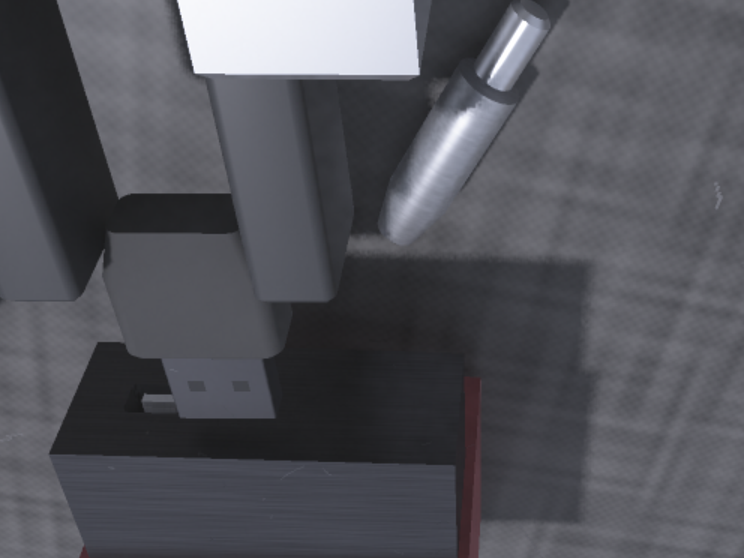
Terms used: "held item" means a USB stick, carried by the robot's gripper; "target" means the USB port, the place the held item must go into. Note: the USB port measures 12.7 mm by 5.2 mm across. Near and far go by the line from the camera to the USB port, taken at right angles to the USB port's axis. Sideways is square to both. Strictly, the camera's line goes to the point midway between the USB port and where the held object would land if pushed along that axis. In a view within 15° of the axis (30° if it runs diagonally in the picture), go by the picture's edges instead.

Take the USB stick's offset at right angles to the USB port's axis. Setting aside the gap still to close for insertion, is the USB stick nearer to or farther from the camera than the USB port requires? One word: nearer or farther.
nearer

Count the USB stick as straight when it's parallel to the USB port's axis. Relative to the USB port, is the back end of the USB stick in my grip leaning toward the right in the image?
No

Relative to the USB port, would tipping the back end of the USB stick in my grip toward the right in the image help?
Yes

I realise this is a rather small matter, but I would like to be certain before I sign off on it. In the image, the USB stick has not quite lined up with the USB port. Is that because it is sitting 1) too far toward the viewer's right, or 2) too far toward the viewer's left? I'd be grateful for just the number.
1
